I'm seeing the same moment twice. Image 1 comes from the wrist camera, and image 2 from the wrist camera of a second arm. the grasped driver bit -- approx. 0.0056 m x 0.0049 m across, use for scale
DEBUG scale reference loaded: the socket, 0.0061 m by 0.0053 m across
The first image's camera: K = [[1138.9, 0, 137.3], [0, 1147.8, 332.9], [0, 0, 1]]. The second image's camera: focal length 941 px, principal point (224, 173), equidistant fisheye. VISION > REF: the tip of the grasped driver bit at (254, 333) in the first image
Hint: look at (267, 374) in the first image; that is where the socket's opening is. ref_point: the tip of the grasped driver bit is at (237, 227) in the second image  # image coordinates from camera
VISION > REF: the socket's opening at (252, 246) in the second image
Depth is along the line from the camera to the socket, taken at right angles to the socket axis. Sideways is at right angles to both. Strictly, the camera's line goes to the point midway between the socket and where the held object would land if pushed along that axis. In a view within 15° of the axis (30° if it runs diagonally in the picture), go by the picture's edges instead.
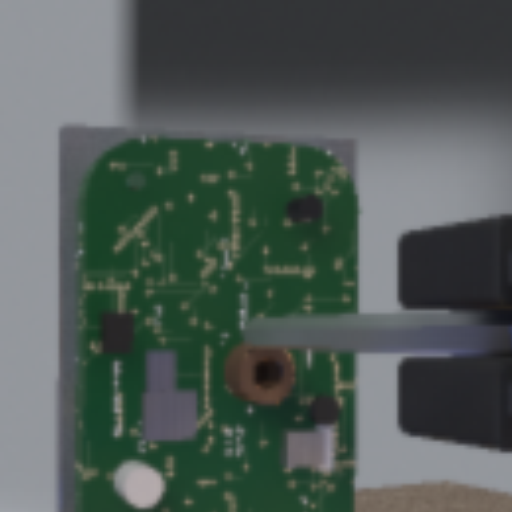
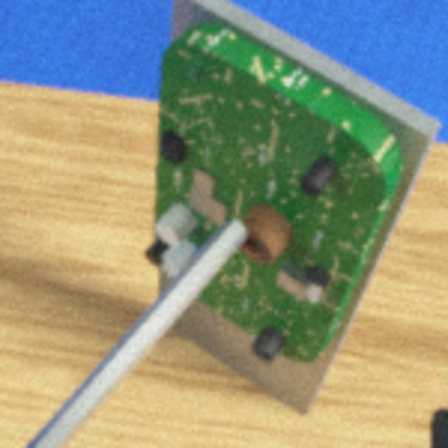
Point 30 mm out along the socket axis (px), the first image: (340, 387)
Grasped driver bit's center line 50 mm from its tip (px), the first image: (388, 333)
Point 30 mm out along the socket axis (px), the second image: (170, 346)
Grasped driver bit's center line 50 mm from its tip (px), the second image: (87, 399)
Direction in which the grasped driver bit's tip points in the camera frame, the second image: [0.57, -0.63, 0.53]
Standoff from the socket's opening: 2.1 mm
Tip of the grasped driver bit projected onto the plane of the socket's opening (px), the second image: (242, 220)
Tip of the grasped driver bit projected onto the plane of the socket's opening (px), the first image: (250, 332)
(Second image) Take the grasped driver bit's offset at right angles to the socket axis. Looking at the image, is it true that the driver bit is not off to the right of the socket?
Yes
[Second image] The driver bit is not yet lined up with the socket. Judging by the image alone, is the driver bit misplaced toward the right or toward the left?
Toward the left
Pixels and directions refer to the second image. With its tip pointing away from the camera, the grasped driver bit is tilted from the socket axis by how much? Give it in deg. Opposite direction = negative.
2
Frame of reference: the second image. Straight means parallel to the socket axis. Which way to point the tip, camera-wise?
Toward the camera.
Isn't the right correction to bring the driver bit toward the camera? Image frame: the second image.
No
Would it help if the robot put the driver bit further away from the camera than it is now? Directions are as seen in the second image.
Yes
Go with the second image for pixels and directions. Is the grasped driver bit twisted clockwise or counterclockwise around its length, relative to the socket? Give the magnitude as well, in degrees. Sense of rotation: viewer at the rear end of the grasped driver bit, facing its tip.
Hard to tell from this view: somewhere between 8° clockwise and 22° counterclockwise. A closer look or another angle would help.
